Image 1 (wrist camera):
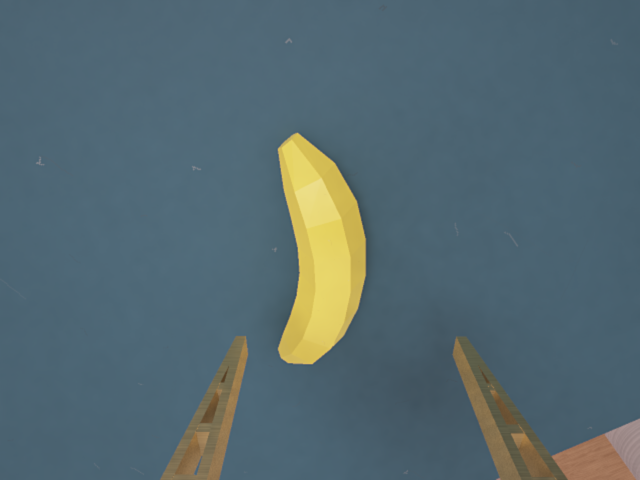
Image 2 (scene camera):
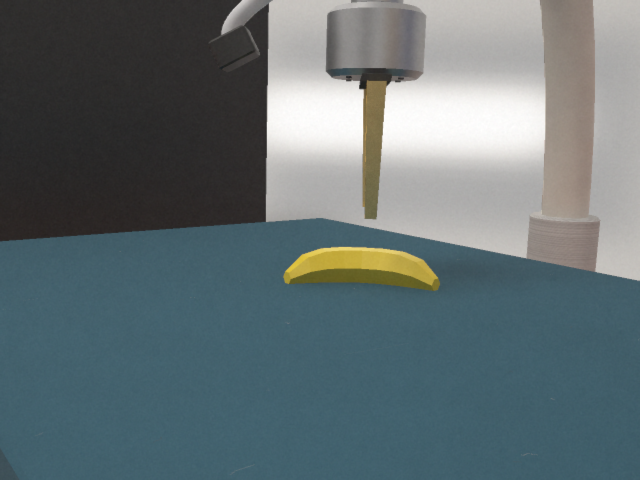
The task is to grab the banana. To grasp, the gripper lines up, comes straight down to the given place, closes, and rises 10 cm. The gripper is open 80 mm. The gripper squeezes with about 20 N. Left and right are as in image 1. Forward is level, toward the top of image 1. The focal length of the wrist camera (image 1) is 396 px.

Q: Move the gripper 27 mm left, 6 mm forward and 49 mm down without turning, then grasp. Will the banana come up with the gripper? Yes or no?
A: Yes

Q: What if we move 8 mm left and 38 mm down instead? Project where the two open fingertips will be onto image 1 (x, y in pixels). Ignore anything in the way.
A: (244, 288) and (414, 288)

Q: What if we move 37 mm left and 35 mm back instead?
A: (167, 406) and (354, 407)

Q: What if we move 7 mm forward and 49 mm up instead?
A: (212, 451) and (512, 453)

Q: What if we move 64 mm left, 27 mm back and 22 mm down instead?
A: (122, 356) and (293, 356)

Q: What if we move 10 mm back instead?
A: (248, 364) and (449, 365)

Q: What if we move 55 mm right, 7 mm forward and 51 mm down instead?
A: (375, 263) and (538, 263)

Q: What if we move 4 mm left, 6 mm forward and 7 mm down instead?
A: (238, 322) and (441, 322)
